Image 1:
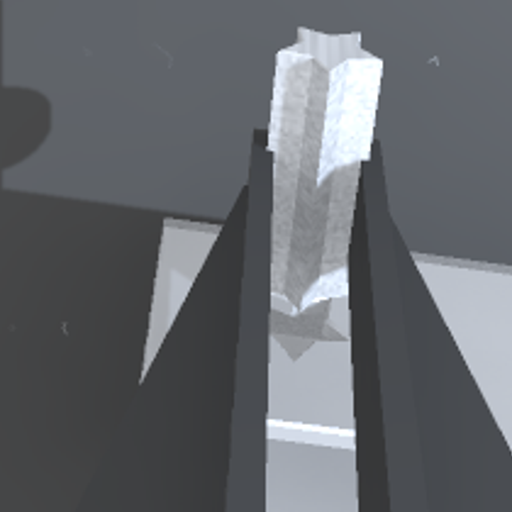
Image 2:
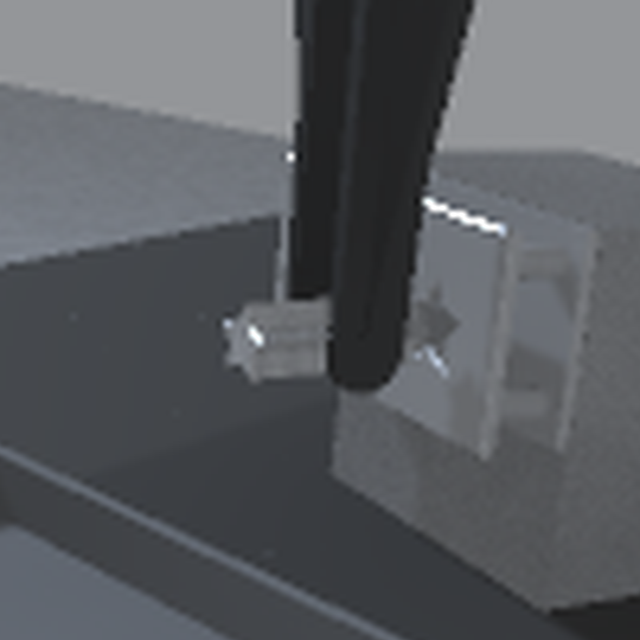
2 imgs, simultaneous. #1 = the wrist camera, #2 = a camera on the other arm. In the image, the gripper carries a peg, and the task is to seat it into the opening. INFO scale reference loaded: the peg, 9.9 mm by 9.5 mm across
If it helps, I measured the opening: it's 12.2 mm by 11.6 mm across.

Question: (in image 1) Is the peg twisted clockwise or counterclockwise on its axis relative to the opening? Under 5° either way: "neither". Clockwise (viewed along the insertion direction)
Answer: neither
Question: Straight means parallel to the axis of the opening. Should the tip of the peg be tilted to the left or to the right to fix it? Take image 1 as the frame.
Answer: The tip should be tilted to the left.
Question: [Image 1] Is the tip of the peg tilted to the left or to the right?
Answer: The tip is tilted to the right.
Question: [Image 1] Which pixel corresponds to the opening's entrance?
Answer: x=294, y=320
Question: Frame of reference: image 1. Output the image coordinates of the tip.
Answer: x=300, y=284
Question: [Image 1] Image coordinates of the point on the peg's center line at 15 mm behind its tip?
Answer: x=316, y=160
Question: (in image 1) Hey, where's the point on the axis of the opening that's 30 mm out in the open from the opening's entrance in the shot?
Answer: x=345, y=69
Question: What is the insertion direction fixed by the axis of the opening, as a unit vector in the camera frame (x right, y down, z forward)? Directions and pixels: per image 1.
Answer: [-0.14, 0.84, 0.52]
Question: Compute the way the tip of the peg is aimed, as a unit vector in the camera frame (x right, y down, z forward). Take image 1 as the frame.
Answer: [-0.08, 0.85, 0.52]
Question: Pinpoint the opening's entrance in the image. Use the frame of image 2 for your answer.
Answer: x=431, y=325
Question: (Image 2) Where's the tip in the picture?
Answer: x=404, y=327
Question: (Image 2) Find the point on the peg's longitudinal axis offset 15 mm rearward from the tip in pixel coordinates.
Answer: x=317, y=335
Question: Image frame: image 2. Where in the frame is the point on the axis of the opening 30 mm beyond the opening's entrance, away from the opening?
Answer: x=247, y=337
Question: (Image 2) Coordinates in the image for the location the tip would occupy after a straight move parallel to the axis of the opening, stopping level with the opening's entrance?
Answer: x=431, y=326
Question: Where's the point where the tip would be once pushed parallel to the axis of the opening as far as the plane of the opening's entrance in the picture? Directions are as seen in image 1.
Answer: x=293, y=320
